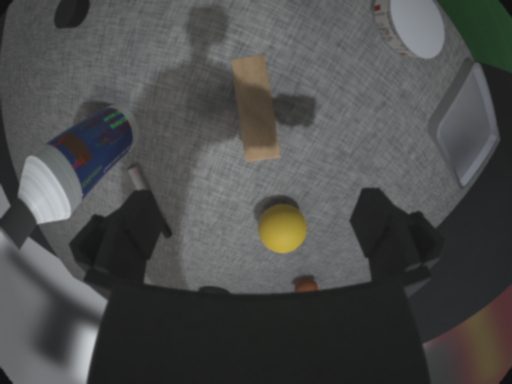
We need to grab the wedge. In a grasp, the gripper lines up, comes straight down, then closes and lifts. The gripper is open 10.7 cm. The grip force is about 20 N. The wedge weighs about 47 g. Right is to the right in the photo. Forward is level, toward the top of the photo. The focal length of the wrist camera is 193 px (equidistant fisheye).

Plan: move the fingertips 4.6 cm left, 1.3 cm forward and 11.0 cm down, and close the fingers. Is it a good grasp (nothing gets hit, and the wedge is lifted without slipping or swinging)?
No.

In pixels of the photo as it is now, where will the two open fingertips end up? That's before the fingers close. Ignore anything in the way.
[160, 124] and [264, 117]

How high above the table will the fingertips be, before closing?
2.5 cm
